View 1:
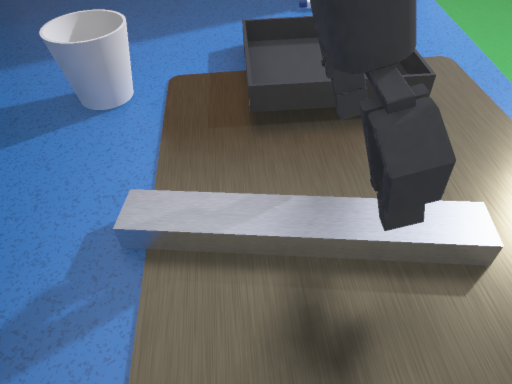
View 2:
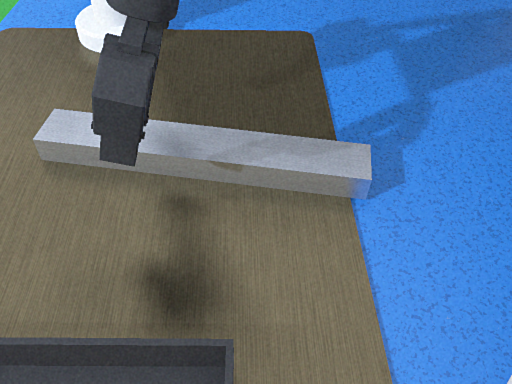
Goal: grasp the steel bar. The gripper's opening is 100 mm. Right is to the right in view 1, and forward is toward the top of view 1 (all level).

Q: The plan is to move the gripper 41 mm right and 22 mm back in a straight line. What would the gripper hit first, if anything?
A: Nothing
